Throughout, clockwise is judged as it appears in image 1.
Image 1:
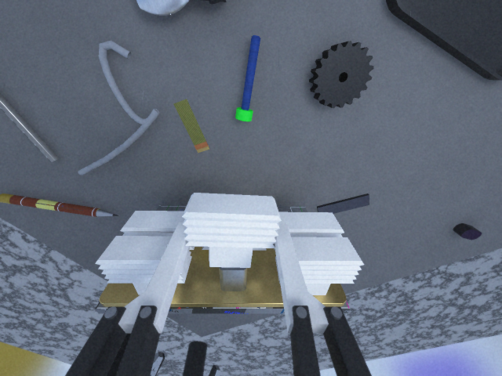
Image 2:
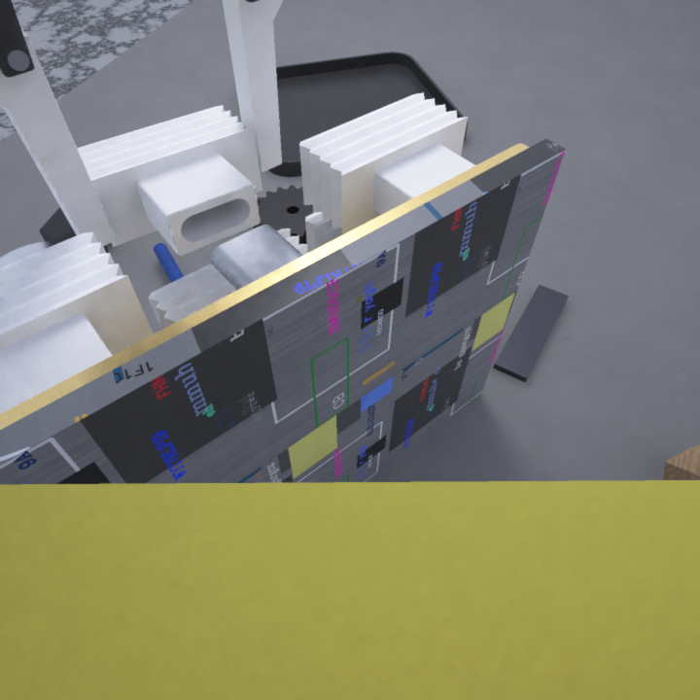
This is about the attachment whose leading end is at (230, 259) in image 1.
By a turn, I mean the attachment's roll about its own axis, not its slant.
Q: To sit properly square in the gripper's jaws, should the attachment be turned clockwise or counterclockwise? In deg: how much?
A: 2.1 degrees clockwise
